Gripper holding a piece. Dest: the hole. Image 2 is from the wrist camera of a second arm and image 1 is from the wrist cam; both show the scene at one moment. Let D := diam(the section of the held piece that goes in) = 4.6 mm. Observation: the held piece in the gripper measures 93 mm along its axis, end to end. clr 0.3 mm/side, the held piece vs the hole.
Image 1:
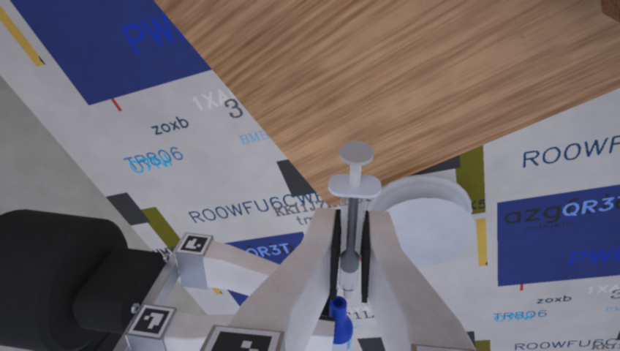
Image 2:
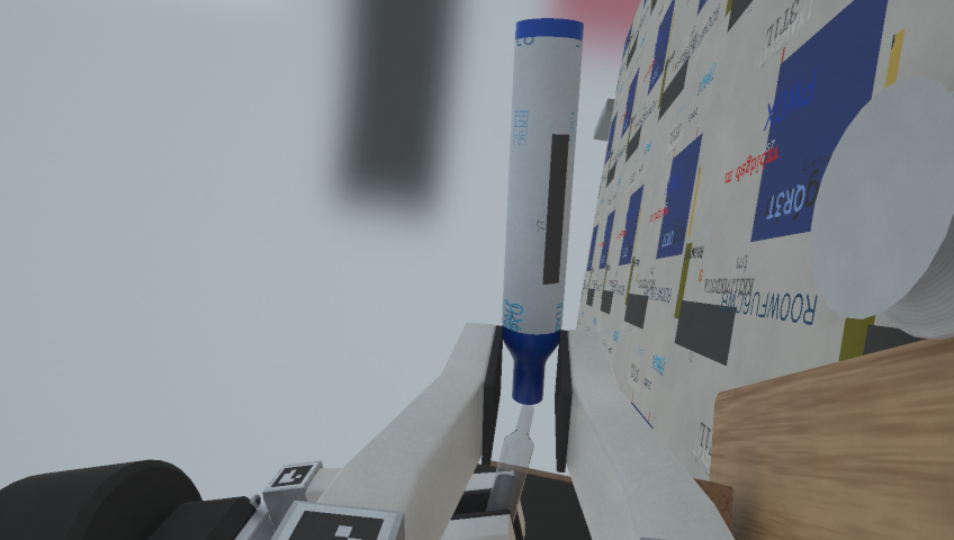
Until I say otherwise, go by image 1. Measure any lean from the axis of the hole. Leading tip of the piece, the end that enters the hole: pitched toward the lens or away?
Away
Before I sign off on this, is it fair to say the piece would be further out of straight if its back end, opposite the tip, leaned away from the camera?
No
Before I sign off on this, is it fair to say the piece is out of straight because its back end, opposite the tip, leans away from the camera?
No
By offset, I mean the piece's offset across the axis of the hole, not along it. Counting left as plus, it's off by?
-4.5 mm
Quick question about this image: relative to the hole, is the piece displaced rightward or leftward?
It's displaced rightward.
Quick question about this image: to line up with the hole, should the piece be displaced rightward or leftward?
It should be displaced leftward.
